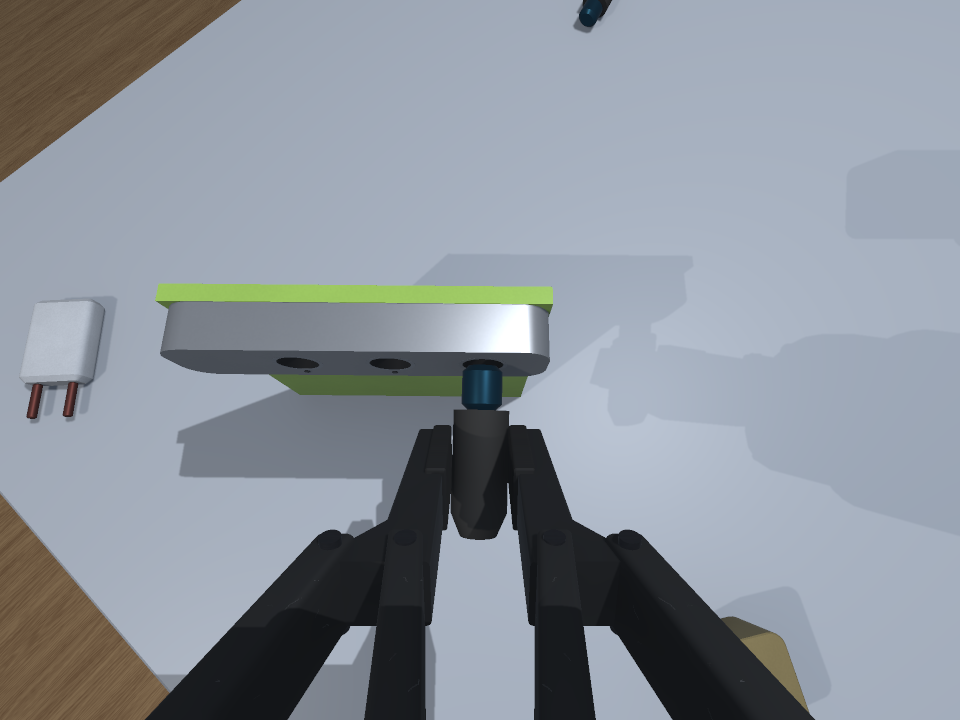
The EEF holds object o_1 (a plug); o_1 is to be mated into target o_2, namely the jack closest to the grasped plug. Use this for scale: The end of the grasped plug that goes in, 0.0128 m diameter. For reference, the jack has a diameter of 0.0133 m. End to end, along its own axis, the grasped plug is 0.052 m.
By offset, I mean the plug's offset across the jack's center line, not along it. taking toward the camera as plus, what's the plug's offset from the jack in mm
+2 mm
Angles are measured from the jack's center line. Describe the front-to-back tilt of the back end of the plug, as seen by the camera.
Leaning away from the camera
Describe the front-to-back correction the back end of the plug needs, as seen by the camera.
Leaning toward the camera
